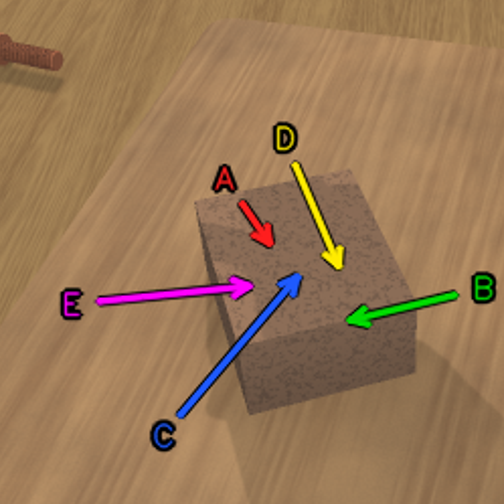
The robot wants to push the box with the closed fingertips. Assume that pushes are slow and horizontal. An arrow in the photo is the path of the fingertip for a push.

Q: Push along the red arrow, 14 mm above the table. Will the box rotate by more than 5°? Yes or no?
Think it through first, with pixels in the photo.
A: The push goes from (242, 203) to (269, 243).
In the photo, it goes mostly down.
The center of mass is at (302, 285). Projected to the push's height, it's at (303, 290).
The push's line passes through the center of mass.
Pushing down, through the center of mass, slides it with almost no turn.
Answer: No
